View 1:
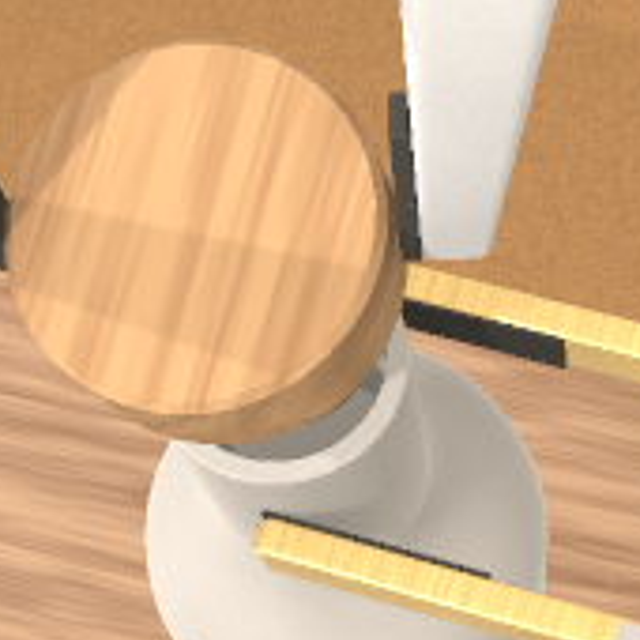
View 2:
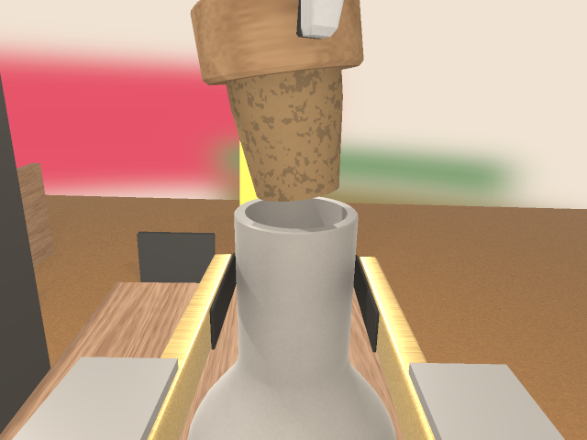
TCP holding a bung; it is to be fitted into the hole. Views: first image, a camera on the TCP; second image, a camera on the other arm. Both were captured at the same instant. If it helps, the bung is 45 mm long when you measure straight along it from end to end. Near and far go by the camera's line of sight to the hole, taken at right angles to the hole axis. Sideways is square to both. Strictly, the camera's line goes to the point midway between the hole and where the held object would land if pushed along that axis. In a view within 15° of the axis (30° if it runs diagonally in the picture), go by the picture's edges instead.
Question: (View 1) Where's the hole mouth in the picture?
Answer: (278, 358)
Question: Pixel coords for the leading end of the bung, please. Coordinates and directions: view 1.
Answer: (287, 341)
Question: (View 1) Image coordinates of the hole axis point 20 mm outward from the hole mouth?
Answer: (253, 293)
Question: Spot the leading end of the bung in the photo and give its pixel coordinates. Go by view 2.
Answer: (297, 189)
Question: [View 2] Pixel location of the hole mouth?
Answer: (296, 211)
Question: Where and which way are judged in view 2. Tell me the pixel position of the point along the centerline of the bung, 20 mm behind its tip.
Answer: (287, 111)
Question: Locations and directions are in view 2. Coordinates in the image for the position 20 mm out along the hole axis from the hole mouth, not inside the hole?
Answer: (297, 136)
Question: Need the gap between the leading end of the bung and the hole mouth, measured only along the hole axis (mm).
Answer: 6.4
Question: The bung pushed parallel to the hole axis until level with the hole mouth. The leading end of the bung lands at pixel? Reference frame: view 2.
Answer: (297, 213)
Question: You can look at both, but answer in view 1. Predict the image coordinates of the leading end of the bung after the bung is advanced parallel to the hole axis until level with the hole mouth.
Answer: (294, 360)
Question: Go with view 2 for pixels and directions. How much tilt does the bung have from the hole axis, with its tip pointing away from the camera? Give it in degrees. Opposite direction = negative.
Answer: -1
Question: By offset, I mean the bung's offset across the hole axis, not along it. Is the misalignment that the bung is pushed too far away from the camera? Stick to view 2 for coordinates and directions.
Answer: No
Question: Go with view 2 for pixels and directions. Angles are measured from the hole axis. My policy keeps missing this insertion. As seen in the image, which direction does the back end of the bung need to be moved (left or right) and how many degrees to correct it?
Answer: Right, 8 degrees
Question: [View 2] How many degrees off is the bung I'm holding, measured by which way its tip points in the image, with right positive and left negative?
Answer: 8°
